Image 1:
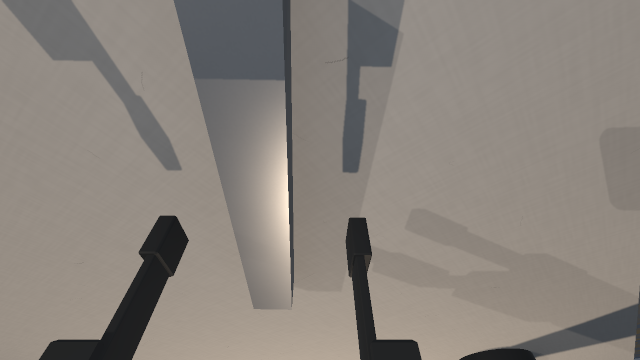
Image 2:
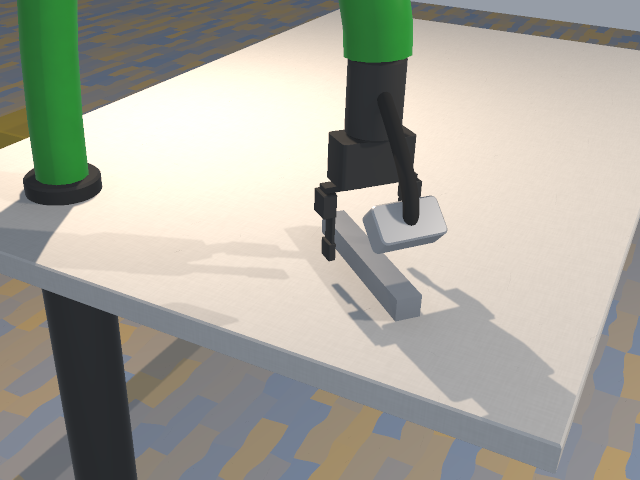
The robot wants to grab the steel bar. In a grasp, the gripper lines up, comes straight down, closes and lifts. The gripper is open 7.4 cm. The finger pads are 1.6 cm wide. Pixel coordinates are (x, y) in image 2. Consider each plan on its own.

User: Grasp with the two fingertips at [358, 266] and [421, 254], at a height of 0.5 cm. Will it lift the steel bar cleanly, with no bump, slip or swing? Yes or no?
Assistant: No

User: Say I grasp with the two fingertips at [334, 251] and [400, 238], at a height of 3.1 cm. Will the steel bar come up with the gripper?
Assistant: No

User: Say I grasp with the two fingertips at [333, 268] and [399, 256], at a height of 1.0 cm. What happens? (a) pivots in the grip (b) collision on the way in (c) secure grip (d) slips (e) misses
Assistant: c
